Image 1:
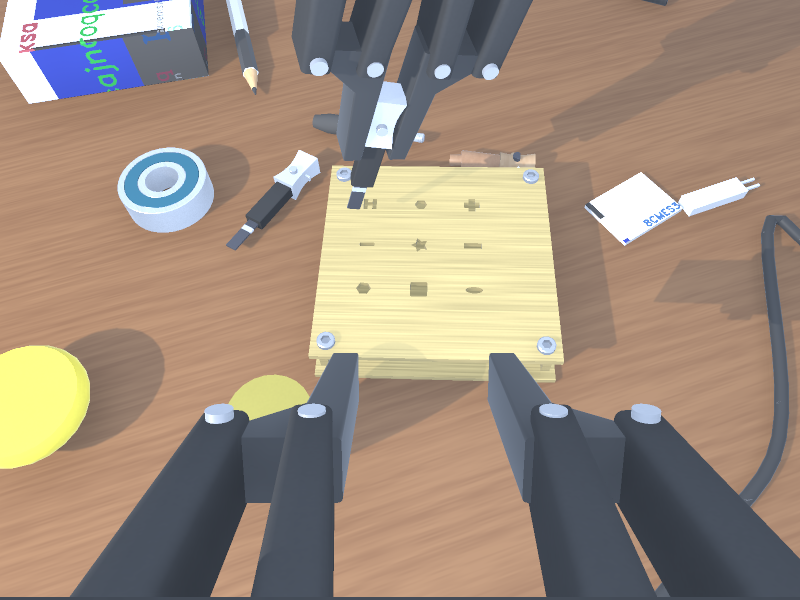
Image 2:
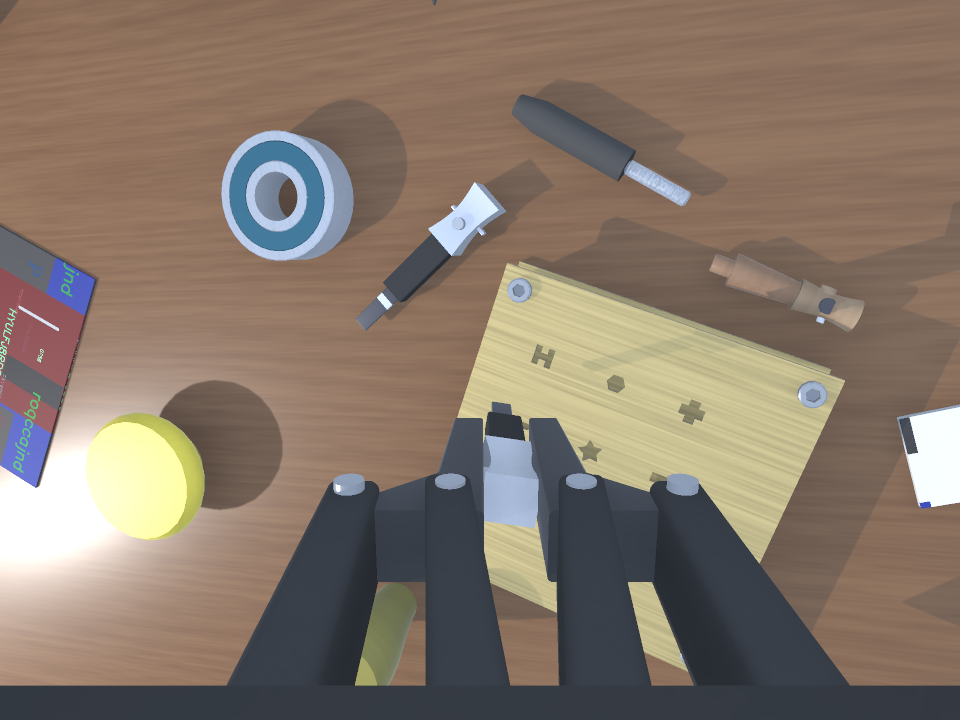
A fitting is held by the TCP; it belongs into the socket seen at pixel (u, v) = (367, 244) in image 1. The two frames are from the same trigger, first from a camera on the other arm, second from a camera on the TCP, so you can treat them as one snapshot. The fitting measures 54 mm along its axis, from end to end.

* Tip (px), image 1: (353, 207)
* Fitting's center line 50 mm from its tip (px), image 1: (385, 103)
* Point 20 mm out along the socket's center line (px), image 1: (363, 210)
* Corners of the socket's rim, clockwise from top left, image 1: (359, 242), (374, 242), (374, 246), (359, 245)
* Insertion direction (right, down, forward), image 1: [0.03, 0.52, 0.86]
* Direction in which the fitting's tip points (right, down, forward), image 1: [-0.25, 0.50, 0.83]
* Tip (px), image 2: (501, 404)
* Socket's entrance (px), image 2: (519, 423)
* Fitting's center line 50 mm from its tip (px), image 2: (509, 490)
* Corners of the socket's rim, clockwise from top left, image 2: (511, 417), (530, 424), (528, 430), (509, 423)
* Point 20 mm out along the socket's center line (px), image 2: (502, 444)
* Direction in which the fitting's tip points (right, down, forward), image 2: [0.00, -0.24, 0.97]
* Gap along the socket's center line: 12.6 mm
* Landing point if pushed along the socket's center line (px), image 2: (512, 394)
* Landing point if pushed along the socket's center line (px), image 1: (356, 229)

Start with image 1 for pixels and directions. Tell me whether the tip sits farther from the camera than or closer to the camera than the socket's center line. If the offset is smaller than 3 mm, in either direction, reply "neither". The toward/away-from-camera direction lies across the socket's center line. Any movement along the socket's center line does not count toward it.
Farther

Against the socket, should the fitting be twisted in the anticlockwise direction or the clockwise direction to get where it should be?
clockwise

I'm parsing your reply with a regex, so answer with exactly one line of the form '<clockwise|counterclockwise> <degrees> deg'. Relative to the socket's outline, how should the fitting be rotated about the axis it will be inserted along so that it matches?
clockwise 9 deg

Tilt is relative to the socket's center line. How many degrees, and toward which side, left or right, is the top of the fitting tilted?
16 degrees, right

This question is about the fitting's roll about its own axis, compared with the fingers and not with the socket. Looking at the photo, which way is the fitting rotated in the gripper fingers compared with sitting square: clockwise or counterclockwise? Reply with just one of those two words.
clockwise

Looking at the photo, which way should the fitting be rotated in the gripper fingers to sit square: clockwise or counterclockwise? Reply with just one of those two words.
counterclockwise

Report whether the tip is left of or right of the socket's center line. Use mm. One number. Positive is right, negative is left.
-3.2

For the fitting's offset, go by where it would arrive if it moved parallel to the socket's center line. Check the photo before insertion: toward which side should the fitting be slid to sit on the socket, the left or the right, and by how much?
The right, 3.2 mm
